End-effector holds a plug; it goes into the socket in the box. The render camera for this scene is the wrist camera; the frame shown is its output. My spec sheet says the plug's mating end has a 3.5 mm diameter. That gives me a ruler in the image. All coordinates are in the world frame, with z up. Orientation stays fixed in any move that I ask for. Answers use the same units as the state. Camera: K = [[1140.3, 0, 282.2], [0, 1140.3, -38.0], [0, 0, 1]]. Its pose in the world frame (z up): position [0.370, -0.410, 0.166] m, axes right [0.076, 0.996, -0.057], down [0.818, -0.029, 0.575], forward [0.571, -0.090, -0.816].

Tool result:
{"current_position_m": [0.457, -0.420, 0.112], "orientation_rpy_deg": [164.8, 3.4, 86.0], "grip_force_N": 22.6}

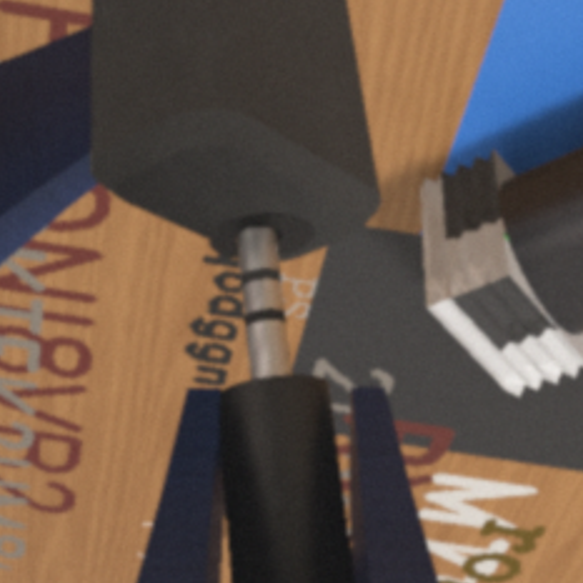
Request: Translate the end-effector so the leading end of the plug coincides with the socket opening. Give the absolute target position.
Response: [0.459, -0.420, 0.111]
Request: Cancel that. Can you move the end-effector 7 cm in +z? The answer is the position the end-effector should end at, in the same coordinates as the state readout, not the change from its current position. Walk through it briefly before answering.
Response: Now at [0.457, -0.420, 0.112]
Move by [0.000, 0.000, 0.070]
x: 0.457 + 0.000 = 0.457
y: -0.420 + 0.000 = -0.420
z: 0.112 + 0.070 = 0.182
=> [0.457, -0.420, 0.182]
